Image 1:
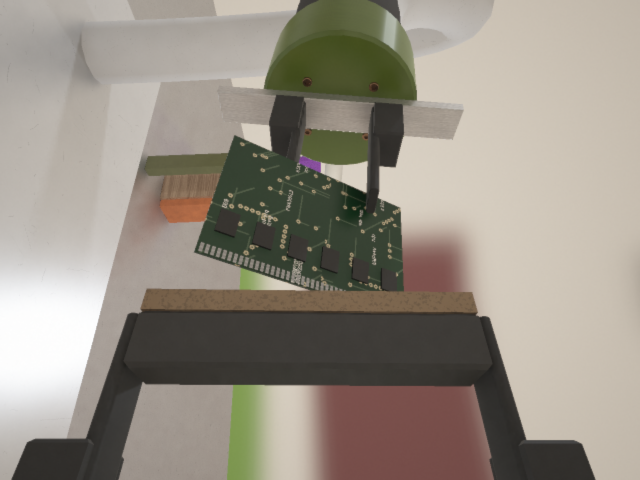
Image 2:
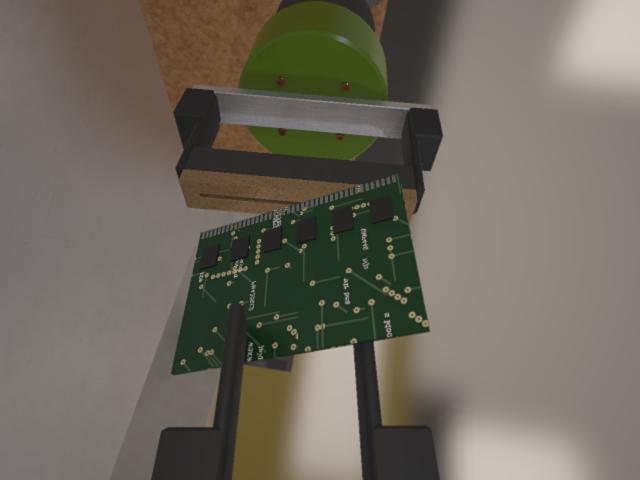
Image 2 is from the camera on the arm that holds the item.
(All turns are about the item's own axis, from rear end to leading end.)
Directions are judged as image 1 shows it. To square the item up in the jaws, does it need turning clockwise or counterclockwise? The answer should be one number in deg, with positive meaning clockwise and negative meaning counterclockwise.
-26
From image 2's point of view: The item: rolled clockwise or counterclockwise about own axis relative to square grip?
Counterclockwise
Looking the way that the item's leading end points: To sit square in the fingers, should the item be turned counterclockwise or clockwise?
Clockwise
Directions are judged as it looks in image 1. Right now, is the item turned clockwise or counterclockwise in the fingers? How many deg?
Clockwise, 26°
